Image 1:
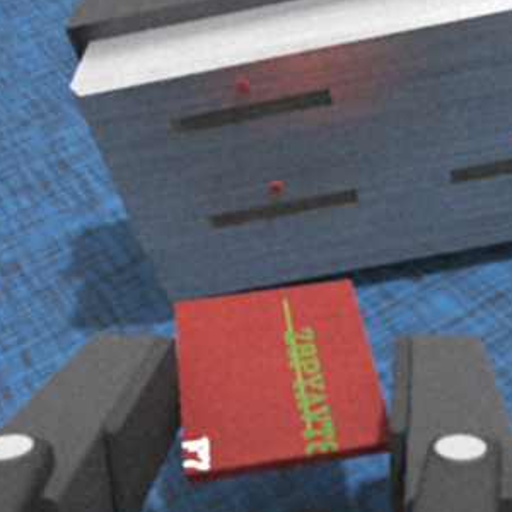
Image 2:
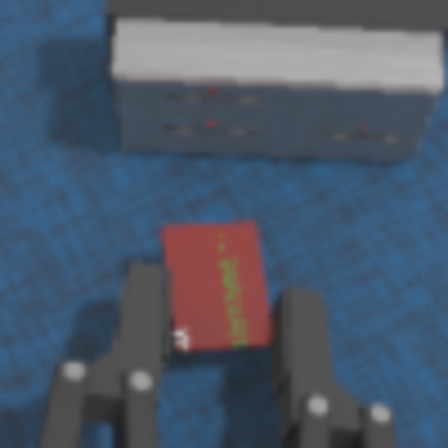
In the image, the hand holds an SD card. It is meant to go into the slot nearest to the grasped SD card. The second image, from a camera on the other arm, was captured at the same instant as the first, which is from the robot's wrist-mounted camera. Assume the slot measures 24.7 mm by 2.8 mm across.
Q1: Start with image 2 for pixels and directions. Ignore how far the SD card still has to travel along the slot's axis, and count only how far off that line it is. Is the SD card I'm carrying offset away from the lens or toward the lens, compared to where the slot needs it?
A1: It's offset toward the lens.

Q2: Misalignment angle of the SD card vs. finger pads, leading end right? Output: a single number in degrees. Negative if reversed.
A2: -12.5

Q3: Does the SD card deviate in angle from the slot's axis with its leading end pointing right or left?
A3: Left

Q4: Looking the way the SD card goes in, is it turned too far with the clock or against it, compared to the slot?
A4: With it

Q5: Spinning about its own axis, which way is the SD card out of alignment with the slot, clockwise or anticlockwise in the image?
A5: It's out clockwise.

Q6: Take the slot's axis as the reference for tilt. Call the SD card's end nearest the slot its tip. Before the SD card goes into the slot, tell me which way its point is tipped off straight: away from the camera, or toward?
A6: Toward

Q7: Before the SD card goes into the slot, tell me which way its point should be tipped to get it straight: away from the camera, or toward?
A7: Away

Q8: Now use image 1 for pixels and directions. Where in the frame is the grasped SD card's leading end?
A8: (264, 296)

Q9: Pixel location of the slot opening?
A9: (283, 209)

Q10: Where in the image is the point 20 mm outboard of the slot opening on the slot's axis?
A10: (276, 284)

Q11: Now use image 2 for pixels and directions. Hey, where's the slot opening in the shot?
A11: (210, 130)

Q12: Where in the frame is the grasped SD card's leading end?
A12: (208, 225)

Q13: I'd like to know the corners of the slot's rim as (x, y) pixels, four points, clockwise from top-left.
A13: (163, 125), (257, 129), (257, 134), (163, 130)

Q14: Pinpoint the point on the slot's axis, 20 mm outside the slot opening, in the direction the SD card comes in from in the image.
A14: (208, 199)

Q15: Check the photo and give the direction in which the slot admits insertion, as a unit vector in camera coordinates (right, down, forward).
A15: [0.04, -0.91, 0.42]

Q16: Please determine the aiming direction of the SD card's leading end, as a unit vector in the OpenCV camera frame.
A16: [-0.12, -0.92, 0.38]

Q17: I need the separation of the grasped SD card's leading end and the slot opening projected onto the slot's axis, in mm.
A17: 29

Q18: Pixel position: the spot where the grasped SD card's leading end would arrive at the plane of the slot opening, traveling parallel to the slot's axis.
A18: (211, 121)

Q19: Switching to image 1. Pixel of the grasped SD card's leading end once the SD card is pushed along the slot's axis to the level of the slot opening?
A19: (275, 184)
